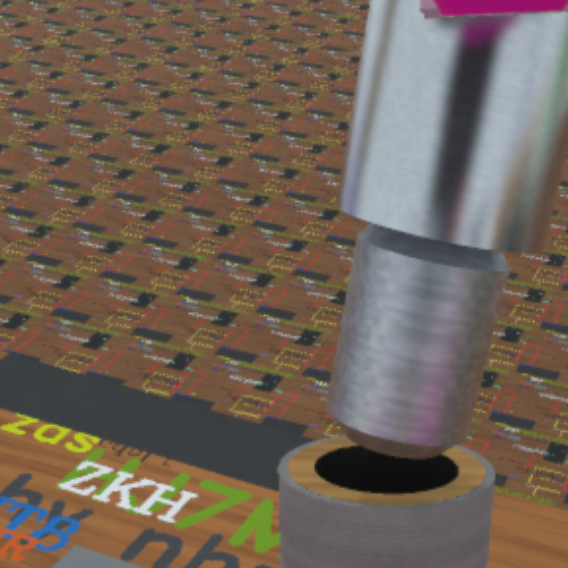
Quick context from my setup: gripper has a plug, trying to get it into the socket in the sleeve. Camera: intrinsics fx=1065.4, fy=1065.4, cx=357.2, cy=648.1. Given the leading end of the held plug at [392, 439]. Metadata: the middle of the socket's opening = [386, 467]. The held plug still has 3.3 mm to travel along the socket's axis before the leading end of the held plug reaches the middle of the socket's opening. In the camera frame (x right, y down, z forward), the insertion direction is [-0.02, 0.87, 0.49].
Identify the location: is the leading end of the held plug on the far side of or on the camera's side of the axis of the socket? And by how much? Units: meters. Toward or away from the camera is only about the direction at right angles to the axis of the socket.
0.004 m to the camera's side

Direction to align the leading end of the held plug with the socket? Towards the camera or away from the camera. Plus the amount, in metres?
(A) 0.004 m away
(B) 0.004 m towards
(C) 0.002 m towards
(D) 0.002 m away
A

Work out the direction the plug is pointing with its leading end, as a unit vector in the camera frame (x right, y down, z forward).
[-0.19, 0.86, 0.48]

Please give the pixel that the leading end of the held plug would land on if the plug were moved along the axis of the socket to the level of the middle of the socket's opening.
[391, 485]

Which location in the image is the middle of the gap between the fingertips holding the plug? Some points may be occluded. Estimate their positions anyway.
[499, 15]

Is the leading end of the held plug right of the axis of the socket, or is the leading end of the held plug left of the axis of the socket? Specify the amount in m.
0.000 m

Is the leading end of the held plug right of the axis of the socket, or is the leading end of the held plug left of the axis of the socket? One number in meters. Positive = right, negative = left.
0.000

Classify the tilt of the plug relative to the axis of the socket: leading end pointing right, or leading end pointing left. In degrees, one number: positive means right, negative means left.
-9.8

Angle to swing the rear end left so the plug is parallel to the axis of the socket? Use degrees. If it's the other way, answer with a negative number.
9.8

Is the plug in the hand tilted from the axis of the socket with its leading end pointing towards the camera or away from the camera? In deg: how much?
0.9 degrees towards

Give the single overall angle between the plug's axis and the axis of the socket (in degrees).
9.8
